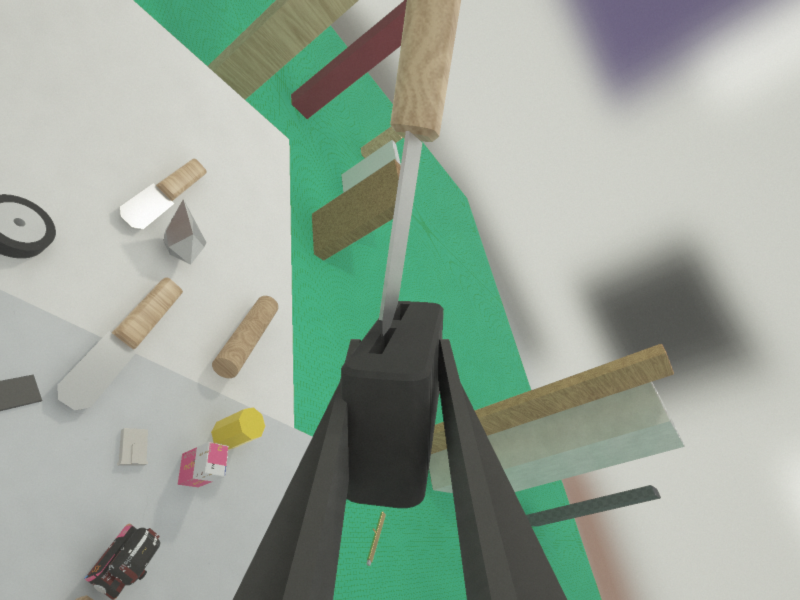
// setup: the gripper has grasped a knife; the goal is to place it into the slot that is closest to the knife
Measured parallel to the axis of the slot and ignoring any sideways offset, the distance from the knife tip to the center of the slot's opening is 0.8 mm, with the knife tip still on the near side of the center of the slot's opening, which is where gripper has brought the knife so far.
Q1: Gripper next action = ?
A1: Tilt the knife's back end 7 deg left, pivoting on its leading end. Roll it 3 deg counterclockwise, as seen from its back end. Shift the knife 7.4 mm to the near side. Then slide it straight in.

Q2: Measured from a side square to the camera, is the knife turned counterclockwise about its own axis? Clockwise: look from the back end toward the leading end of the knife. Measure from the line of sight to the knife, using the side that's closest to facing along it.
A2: No

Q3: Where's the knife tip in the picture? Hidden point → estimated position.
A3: [386, 331]

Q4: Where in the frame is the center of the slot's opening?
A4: [383, 339]

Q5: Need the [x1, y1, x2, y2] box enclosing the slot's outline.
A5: [368, 327, 396, 354]

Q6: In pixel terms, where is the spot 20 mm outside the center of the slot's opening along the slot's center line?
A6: [384, 282]

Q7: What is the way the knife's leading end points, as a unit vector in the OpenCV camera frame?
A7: [-0.15, 0.96, 0.24]

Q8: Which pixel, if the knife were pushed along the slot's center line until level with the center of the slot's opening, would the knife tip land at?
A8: [386, 333]

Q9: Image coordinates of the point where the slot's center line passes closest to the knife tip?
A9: [383, 337]
